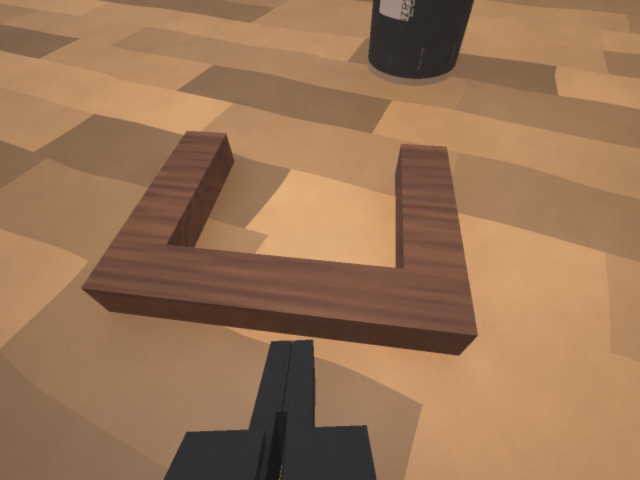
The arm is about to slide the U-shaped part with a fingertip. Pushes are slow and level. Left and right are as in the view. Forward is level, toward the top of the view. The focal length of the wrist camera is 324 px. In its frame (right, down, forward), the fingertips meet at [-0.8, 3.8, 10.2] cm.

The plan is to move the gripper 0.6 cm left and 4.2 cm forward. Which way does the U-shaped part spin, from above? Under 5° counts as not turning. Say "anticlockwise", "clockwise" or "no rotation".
no rotation

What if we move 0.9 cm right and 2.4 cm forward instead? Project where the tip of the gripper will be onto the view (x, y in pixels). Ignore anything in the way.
[321, 294]

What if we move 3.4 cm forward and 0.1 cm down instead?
[298, 272]
